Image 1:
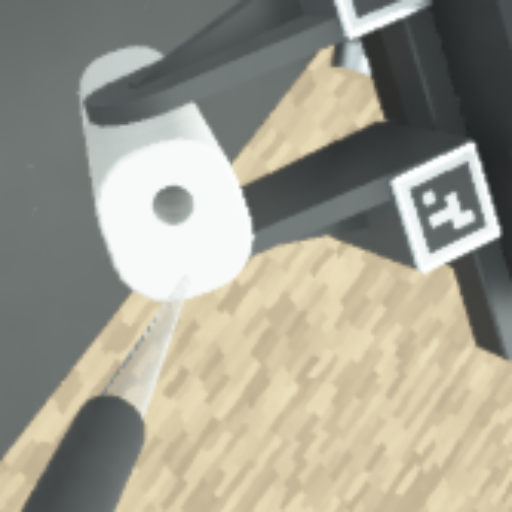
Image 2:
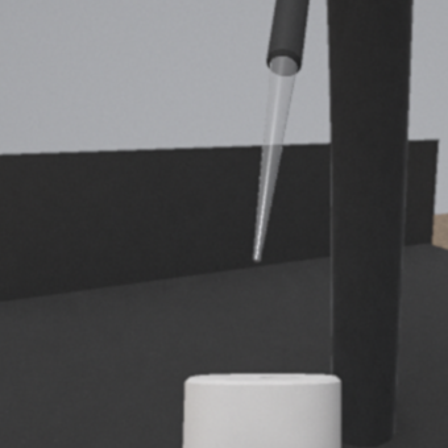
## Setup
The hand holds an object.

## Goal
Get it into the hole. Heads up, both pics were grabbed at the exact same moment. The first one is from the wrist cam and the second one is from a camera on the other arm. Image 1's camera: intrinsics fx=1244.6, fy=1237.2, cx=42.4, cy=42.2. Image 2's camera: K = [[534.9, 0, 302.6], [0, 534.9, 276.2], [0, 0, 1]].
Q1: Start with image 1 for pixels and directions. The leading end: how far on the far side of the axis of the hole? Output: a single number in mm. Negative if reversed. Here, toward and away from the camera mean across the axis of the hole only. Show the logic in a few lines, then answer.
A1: Image 1: leading end at [186, 279], hole at [173, 205]
Image 2: leading end at [256, 260], hole at [279, 377]
Let g be the gap along the axis, d the offset away from image 1's camera, and s the offset to the right in image 1
s ≈ -1.6 mm
In image 1 it looks 9.6 mm out along the axis: 0.31 g + 0.95 d + 0.01 s = 9.6
In image 2 it looks 18.9 mm out along the axis: 1.0 g - 0.05 s = 18.9
Solving: g = 18.8 mm, d = 4.0 mm
Final answer: 4.0
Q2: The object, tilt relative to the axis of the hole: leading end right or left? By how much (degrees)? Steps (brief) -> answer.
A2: Leading end at [186, 279]
50 mm back along its center line: [93, 462]
If it were straight, that would be at [250, 472]
The difference has a component of 145.9 px left
At about 10.91 px/mm, that's 145.9 / 10.91 = 13.4 mm
Its back end leans asin(13.4 / 50) = 16° that way, so its leading end points right
Final answer: right, 16°
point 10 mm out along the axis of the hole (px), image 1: [181, 226]
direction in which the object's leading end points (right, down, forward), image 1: [0.28, -0.16, 0.95]
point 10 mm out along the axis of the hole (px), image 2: [280, 313]
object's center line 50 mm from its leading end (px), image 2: [287, 37]
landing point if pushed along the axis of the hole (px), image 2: [255, 376]
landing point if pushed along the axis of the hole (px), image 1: [171, 233]
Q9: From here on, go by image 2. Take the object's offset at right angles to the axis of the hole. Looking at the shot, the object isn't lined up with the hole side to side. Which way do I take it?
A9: Right
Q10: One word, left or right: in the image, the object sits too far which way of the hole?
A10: left
